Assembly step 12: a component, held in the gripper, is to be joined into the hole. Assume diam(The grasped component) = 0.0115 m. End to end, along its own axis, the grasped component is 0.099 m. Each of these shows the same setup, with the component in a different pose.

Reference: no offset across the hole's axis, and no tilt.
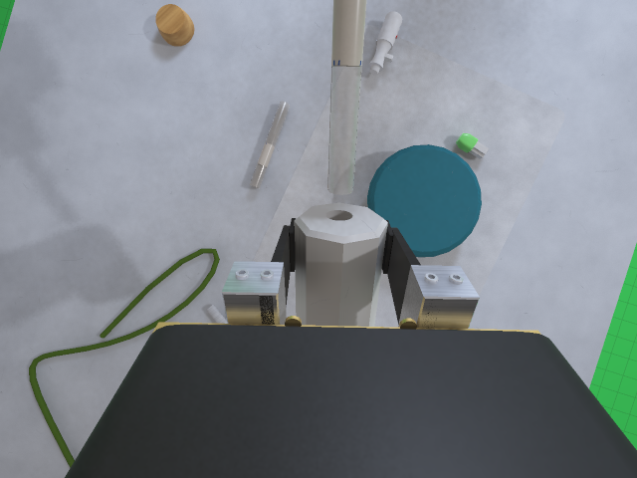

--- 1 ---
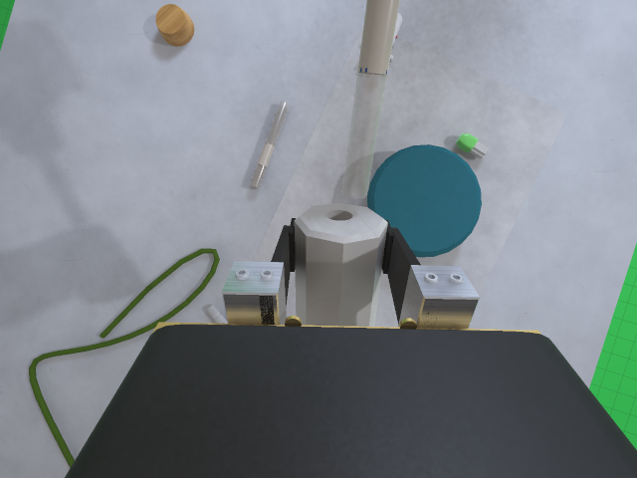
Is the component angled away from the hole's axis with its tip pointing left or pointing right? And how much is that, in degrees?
4 degrees left
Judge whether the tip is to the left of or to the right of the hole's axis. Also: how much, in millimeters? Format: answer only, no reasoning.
6.3 mm right
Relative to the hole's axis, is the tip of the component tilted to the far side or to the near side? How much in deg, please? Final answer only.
1 degree to the near side
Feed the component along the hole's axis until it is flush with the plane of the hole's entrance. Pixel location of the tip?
(352, 214)
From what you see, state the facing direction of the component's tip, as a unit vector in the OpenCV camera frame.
[-0.09, 0.89, 0.44]

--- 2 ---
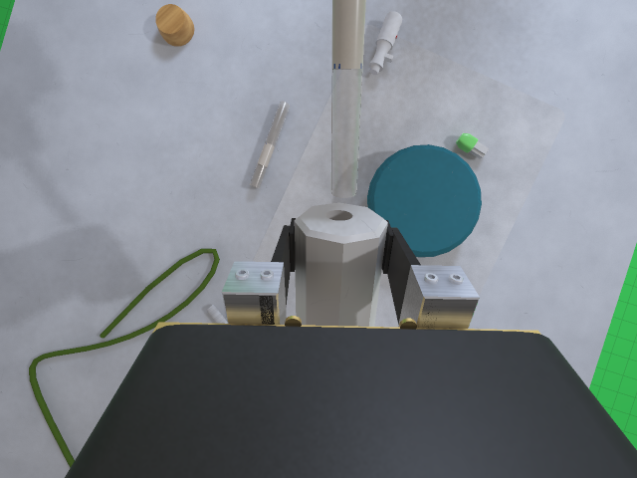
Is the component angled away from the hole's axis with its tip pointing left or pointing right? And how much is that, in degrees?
2 degrees right
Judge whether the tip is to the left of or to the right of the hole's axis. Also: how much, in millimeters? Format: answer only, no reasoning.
1.7 mm right
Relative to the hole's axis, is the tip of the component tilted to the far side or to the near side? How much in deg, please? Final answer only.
1 degree to the far side
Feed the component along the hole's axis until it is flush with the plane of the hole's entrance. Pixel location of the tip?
(342, 216)
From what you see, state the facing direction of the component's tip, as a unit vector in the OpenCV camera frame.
[0.01, 0.89, 0.46]

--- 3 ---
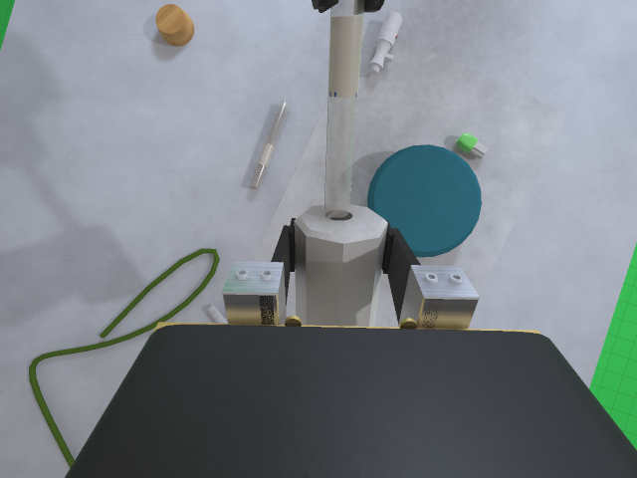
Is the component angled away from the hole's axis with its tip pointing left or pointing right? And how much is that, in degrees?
0 degrees
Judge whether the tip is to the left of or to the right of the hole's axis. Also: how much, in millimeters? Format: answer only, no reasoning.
1.3 mm left
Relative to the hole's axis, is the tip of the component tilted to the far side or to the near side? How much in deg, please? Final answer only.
2 degrees to the far side
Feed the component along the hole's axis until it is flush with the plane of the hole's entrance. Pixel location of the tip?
(336, 215)
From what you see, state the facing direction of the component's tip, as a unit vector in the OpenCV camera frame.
[-0.02, 0.88, 0.48]

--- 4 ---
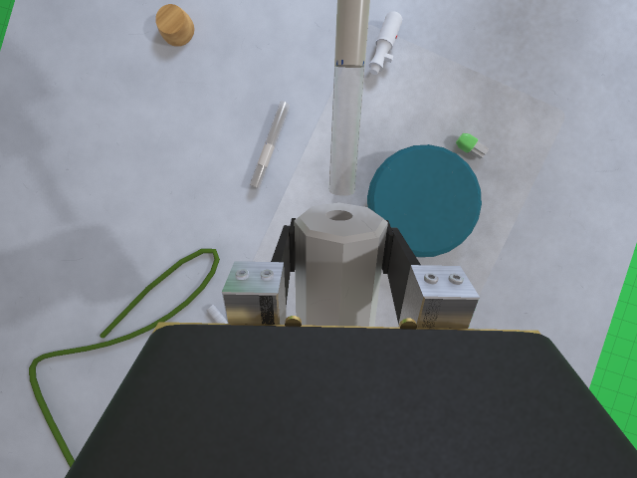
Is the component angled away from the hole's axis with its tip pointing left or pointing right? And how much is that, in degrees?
1 degree left
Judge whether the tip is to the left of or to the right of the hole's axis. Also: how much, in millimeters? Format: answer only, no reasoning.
0.6 mm right
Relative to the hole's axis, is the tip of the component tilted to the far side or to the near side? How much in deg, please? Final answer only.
3 degrees to the near side
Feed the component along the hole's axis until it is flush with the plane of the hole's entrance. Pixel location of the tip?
(340, 216)
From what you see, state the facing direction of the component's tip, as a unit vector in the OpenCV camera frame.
[-0.03, 0.91, 0.41]

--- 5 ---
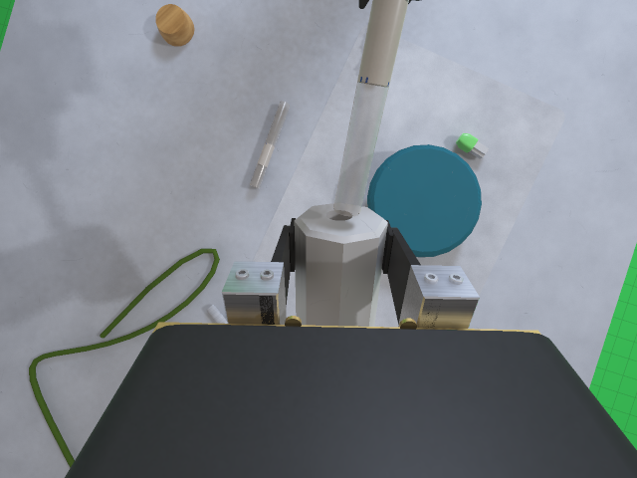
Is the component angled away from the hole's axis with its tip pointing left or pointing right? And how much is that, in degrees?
8 degrees left
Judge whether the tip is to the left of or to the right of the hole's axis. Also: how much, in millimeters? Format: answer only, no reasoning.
3.2 mm right
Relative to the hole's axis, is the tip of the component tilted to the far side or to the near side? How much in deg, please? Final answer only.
3 degrees to the near side
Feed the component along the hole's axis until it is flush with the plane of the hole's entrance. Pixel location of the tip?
(345, 225)
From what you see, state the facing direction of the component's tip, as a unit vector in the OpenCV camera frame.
[-0.16, 0.89, 0.42]

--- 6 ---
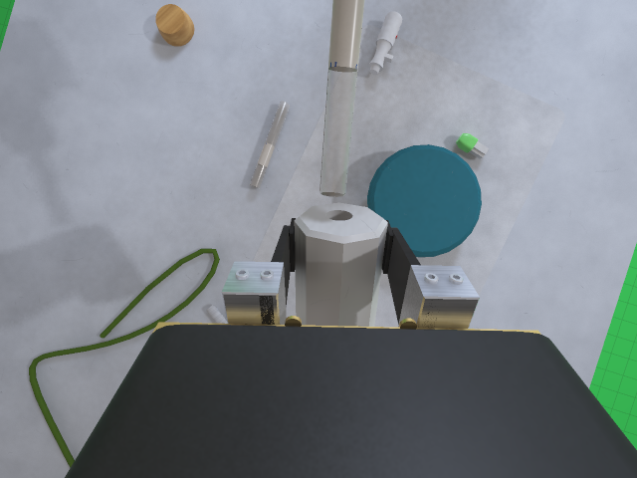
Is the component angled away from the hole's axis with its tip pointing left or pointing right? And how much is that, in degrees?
2 degrees left
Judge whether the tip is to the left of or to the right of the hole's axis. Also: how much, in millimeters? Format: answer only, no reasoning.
3.5 mm left
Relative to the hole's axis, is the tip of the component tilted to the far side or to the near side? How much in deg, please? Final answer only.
8 degrees to the near side
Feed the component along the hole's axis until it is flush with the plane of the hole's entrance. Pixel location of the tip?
(331, 217)
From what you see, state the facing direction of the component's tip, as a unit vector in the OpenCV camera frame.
[-0.07, 0.94, 0.33]

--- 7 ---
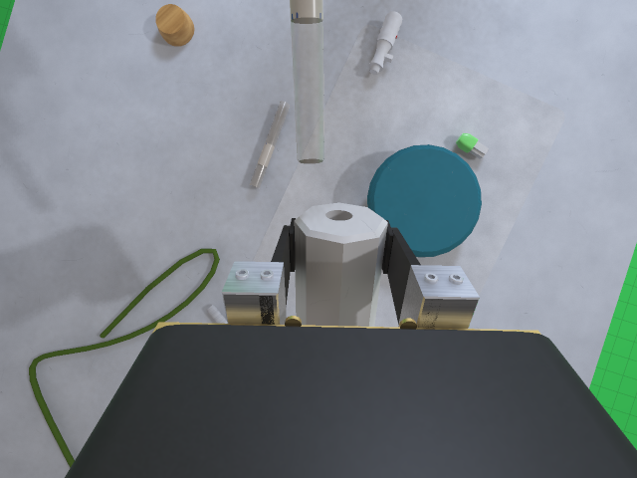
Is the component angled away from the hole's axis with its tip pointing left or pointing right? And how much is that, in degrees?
2 degrees right
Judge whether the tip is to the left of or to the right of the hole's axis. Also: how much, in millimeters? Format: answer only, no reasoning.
13.2 mm left
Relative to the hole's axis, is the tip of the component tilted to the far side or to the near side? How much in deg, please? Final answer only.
2 degrees to the near side
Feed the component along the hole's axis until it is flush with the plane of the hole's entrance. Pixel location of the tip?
(310, 217)
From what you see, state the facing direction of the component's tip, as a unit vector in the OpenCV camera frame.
[0.02, 0.91, 0.42]
